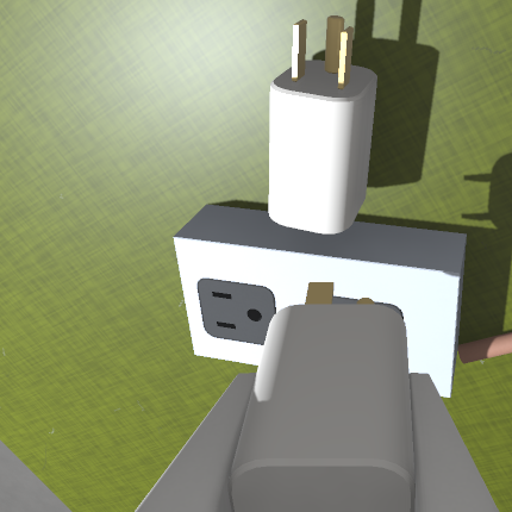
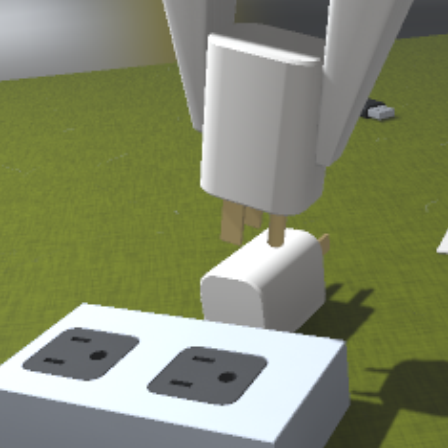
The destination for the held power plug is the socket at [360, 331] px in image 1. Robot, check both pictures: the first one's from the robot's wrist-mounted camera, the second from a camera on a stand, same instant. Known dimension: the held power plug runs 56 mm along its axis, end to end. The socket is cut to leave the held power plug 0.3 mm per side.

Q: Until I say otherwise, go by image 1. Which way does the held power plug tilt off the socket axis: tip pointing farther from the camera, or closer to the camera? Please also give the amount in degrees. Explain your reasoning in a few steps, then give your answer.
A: If it were straight, the held power plug would be seen about 41° from end-on
It's seen about 38° from end-on
Its rear end leans 41 - 38 = 3° closer to the camera, so its tip points farther from the camera
Final answer: farther, 3°
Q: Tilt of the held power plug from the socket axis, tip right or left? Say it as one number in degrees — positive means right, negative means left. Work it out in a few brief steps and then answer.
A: Tip at (342, 303)
50 mm back along its center line: (325, 479)
If it were straight, that would be at (268, 474)
The difference has a component of 55.7 px right
At about 5.53 px/mm, that's 55.7 / 5.53 = 10.1 mm
Its rear end leans asin(10.1 / 50) = 12° that way, so its tip points left
Final answer: -12
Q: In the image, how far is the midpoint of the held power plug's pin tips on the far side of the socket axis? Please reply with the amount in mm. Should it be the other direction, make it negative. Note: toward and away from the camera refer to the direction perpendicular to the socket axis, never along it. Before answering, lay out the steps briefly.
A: Image 1: tip at (342, 303), socket at (360, 331)
Image 2: tip at (256, 238), socket at (208, 373)
Let g be the gap along the axis, d the offset away from image 1's camera, and s the offset to the right in image 1
s ≈ -7.7 mm
In image 1 it looks -4.8 mm out along the axis: 0.68 g + 0.73 d + 0.02 s = -4.8
In image 2 it looks 36.2 mm out along the axis: 0.85 g - 0.32 d - 0.41 s = 36.2
Solving: g = 27.0 mm, d = -31.5 mm
Final answer: -31.5
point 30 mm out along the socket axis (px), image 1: (334, 402)
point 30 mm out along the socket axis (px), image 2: (192, 275)
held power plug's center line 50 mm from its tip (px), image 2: (273, 66)
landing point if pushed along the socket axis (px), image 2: (266, 319)
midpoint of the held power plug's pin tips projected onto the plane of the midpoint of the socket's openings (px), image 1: (367, 247)
